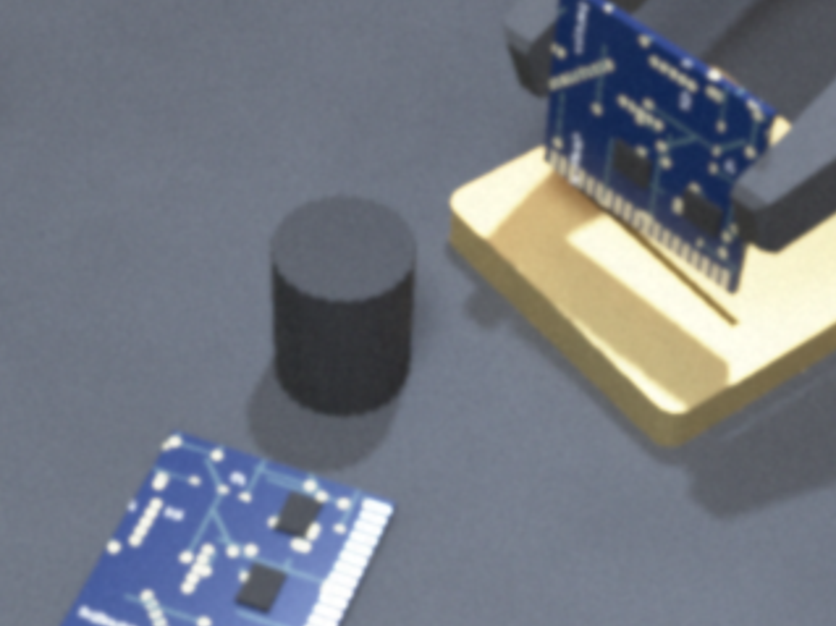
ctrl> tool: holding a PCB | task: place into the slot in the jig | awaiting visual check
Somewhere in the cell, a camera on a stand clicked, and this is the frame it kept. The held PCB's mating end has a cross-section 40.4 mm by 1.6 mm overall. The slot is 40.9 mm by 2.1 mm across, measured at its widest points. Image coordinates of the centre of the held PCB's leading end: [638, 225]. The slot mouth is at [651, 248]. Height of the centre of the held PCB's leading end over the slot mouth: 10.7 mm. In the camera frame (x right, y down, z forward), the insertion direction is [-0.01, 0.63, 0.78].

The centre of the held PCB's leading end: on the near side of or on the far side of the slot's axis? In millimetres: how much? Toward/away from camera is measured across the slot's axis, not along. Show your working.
Bottom at [638, 225], slot at [651, 248]
Gap along the axis ≈ 10.7 mm
Pushed straight in, it lands at [629, 272]
Its miss has a component of 26.6 px to the near side
Scale that way ≈ 4.47 px/mm
Offset = 26.6 / 4.47 = 6.0 mm
Final answer: near side, 6.0 mm

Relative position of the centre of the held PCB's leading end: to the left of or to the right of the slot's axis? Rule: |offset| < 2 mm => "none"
left

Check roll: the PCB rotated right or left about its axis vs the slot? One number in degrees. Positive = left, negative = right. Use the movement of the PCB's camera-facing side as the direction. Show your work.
Across its bottom, its midline runs from [546, 160] to [735, 294]
Matched to the slot, that would run from [556, 154] to [725, 301]
So it's rolled about 6° right
Final answer: -6
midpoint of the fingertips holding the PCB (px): [629, 144]
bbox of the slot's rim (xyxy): [565, 173, 742, 328]
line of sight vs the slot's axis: 44°
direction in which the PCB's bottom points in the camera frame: [0.00, 0.64, 0.77]
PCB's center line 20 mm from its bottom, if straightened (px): [654, 132]
